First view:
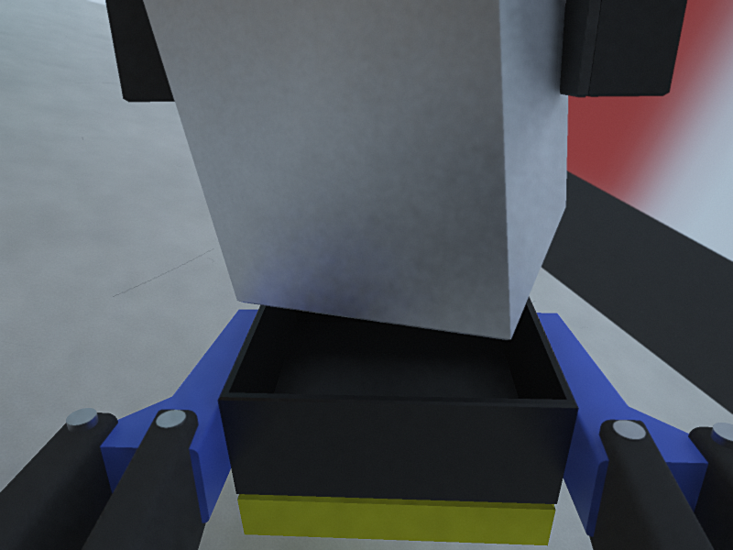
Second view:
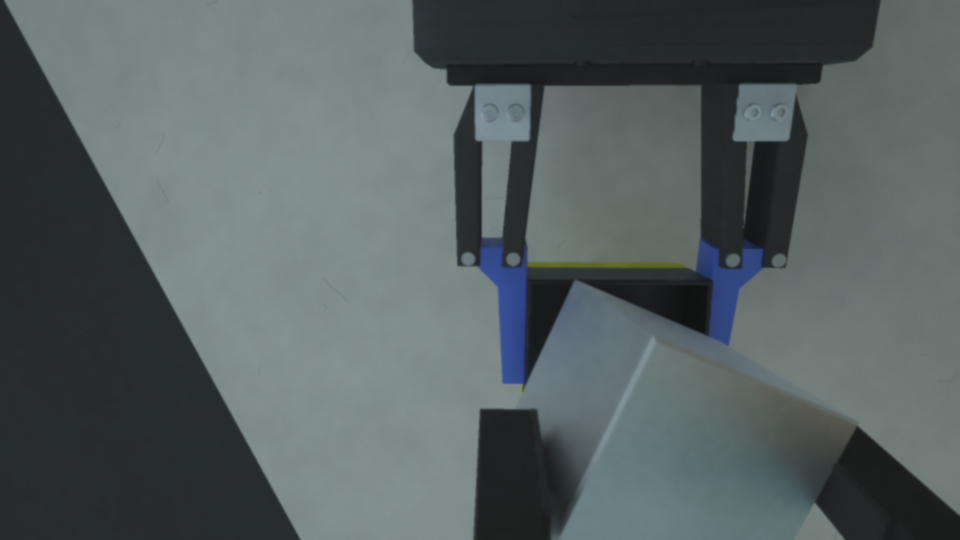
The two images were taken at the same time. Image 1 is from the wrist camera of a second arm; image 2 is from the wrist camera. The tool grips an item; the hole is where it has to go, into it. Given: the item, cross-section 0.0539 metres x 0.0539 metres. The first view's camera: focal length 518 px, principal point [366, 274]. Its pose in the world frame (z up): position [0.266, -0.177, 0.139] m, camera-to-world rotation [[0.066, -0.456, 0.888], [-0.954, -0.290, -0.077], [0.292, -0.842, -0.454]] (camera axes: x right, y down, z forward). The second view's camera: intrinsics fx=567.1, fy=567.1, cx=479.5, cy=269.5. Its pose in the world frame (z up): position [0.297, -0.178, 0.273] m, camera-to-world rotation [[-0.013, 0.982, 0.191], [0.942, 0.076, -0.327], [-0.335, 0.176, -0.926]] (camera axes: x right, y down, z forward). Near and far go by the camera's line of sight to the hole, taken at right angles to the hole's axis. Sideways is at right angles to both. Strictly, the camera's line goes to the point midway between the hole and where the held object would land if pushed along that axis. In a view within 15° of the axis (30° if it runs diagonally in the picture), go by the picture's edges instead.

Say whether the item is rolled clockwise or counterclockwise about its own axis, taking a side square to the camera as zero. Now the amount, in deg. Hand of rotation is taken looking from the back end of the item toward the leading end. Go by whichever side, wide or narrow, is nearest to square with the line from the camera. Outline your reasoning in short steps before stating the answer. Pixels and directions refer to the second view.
Across its leading end, its midline runs from [578, 455] to [647, 313]
Square to the camera, that would run from [552, 438] to [673, 332]
So it's rolled about 25° counterclockwise
Final answer: 25° counterclockwise
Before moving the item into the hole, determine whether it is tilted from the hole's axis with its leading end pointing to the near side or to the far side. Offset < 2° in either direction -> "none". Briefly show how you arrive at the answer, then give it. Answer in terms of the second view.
If it were straight, the item would be seen about 24° from end-on
It's seen about 29° from end-on
Its back end leans 29 - 24 = 5° to the far side, so its leading end points to the near side
Final answer: Near side
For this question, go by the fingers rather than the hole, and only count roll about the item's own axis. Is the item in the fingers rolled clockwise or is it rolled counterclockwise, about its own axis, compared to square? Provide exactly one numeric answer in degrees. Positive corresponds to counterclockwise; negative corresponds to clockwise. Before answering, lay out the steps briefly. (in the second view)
Across its leading end, its midline runs from [578, 455] to [647, 313]
Square in the fingers, that would run from [609, 459] to [615, 307]
So it's rolled about 24° clockwise
Final answer: -24
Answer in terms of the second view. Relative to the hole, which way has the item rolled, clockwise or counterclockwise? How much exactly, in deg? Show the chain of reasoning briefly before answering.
Across its leading end, its midline runs from [578, 455] to [647, 313]
Matched to the hole, that would run from [609, 459] to [616, 307]
So it's rolled about 24° clockwise
Final answer: 24° clockwise
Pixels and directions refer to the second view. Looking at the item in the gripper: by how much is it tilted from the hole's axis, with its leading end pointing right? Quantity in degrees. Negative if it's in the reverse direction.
-7
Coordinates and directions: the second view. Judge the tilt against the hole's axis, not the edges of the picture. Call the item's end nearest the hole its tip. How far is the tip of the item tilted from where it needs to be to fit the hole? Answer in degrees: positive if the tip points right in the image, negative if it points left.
-7°
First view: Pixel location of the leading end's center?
[413, 253]
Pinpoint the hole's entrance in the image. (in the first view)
[395, 307]
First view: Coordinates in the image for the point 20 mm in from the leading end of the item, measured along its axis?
[402, 163]
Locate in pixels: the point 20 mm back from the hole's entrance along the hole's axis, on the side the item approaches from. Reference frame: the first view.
[396, 225]
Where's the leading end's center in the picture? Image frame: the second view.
[612, 385]
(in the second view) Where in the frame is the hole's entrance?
[616, 368]
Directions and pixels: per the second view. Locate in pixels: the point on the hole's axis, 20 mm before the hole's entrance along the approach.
[629, 390]
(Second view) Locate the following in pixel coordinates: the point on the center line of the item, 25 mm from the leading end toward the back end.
[642, 419]
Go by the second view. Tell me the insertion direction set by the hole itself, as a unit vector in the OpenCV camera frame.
[0.03, -0.18, 0.98]
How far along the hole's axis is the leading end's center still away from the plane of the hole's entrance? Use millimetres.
12.8 mm
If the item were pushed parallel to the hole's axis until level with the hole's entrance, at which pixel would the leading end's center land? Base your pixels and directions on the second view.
[604, 371]
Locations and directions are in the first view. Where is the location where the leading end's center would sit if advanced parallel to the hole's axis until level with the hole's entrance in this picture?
[412, 304]
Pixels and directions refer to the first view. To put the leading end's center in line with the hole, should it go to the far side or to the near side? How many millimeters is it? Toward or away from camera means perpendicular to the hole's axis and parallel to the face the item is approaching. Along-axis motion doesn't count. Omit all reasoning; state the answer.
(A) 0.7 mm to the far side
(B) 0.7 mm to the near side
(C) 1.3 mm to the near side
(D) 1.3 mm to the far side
C
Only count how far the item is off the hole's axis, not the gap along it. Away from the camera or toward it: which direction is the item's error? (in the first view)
Away from the camera.
